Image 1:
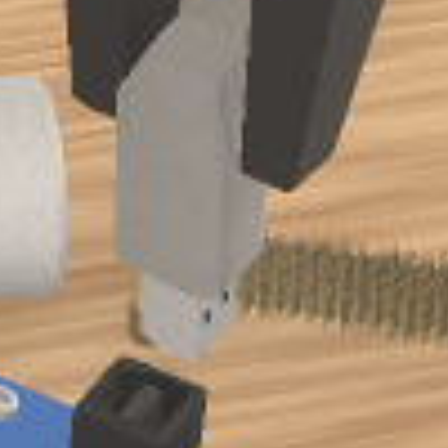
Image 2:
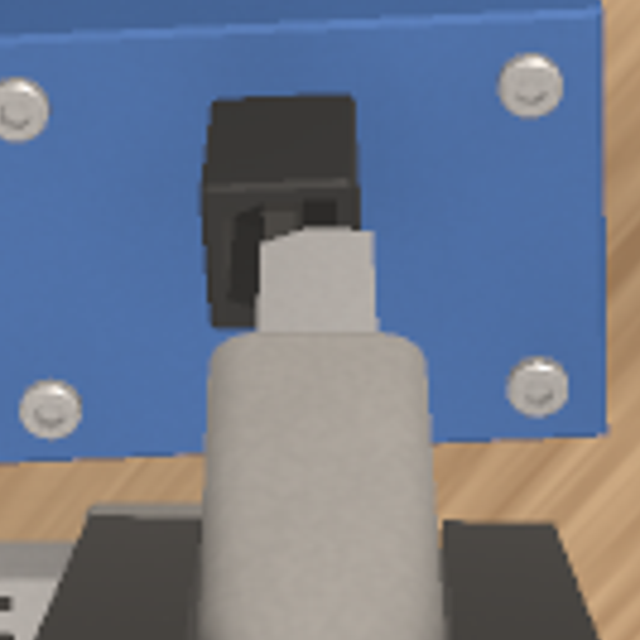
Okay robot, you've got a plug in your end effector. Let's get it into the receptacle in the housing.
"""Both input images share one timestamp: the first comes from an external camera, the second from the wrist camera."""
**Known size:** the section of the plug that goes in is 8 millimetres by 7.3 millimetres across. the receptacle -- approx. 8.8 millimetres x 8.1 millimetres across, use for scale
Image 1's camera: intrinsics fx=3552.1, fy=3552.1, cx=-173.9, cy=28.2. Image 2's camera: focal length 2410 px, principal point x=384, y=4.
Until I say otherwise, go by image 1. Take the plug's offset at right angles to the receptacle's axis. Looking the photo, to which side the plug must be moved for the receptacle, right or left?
Left
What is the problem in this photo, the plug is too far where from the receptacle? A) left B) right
B
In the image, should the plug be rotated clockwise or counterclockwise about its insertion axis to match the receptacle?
counterclockwise
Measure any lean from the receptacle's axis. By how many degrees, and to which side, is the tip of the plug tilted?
3° to the right
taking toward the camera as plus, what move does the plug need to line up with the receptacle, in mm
+1.9 mm
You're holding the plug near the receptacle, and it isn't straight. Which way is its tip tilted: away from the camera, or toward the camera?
away
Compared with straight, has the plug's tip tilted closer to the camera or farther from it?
Farther from the camera.
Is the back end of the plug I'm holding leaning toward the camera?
Yes.
